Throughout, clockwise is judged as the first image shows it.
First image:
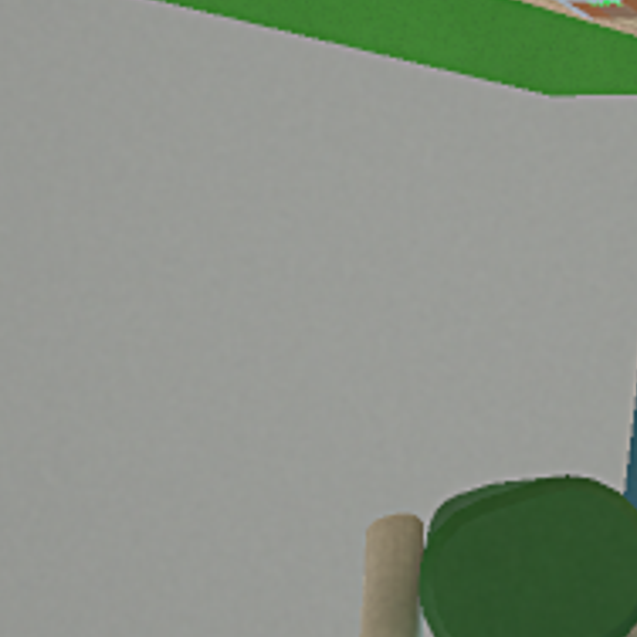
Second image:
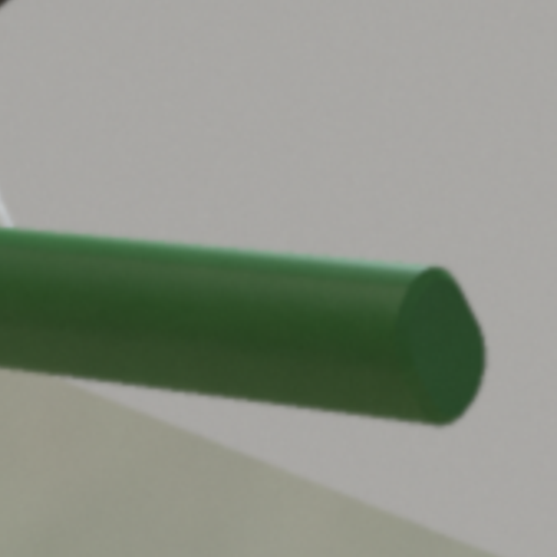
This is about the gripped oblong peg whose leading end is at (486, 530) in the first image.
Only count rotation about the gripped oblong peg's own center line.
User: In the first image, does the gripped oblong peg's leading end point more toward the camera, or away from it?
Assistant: Away

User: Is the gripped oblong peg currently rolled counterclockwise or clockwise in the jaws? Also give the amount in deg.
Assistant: Counterclockwise, 17.9°

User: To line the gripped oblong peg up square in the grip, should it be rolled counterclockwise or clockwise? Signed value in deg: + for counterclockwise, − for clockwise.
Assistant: -17.9
